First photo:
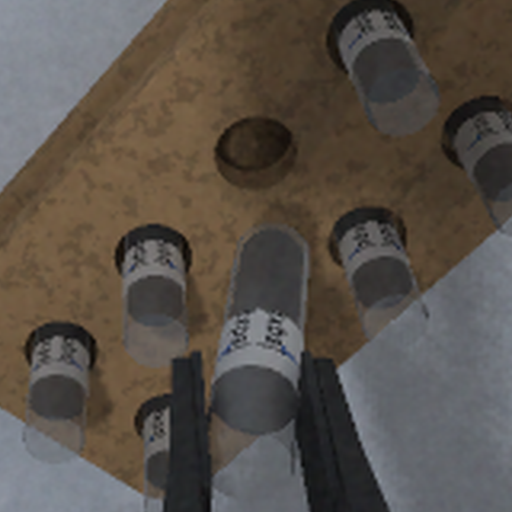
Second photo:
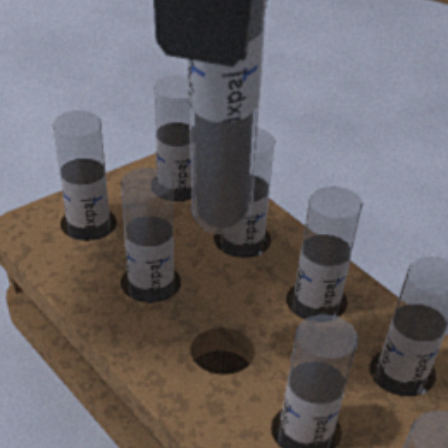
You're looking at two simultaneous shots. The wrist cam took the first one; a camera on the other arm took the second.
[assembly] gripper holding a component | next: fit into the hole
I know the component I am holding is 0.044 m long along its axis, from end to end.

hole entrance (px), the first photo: [255, 153]
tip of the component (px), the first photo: [272, 250]
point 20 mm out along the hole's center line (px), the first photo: [268, 214]
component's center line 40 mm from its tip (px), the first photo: [249, 439]
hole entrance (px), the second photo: [222, 350]
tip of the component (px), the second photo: [222, 214]
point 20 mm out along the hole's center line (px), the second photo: [227, 272]
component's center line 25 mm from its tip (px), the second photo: [224, 79]
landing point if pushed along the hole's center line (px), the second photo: [214, 351]
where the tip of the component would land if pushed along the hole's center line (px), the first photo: [251, 145]
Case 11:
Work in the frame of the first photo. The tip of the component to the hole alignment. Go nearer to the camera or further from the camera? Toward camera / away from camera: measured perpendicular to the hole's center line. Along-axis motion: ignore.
further
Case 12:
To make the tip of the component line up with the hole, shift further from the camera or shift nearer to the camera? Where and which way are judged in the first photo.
further
